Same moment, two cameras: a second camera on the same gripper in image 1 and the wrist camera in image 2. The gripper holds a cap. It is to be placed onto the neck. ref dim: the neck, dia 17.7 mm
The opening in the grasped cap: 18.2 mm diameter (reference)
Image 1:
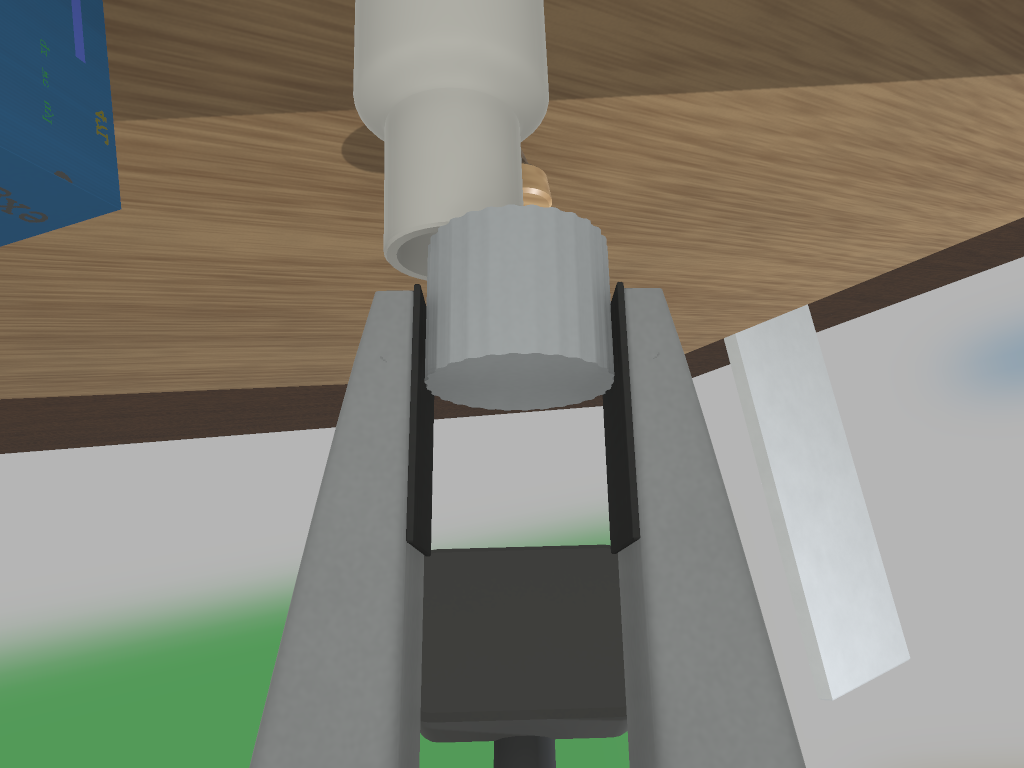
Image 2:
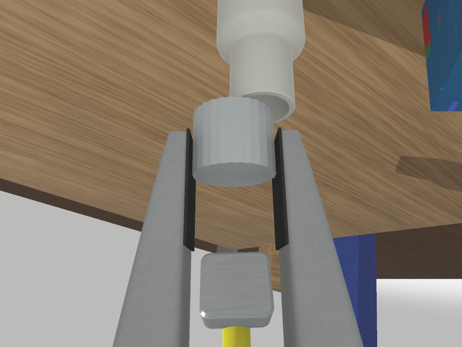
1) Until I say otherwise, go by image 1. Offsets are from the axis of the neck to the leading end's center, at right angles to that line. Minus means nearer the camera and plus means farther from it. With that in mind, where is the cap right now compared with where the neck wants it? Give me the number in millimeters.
-2.7 mm
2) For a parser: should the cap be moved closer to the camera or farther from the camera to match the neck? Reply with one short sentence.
It should be moved farther from the camera.
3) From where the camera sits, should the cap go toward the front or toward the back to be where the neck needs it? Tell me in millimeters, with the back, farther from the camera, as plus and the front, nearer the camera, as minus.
+2.7 mm
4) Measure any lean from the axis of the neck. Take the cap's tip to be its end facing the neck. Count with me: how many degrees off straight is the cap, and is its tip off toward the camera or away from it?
3 degrees, away from the camera.
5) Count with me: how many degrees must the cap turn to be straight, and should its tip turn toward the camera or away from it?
3 degrees, toward the camera.
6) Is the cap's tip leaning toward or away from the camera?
It's leaning away from the camera.
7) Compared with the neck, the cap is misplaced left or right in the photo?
Right
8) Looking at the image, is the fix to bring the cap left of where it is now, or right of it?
The fix is to bring it left.
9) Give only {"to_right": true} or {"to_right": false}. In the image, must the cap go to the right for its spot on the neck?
{"to_right": false}
